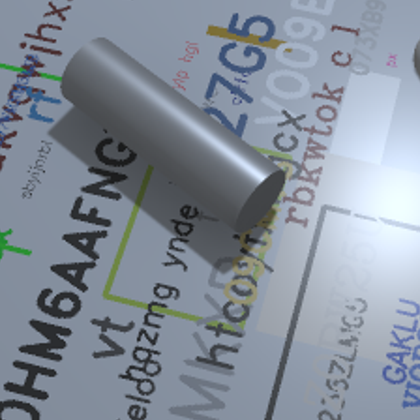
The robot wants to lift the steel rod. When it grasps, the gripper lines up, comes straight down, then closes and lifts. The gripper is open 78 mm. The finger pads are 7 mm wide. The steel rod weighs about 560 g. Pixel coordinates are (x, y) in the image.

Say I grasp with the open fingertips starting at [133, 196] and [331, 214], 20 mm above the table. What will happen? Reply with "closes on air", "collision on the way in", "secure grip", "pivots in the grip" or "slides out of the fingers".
slides out of the fingers
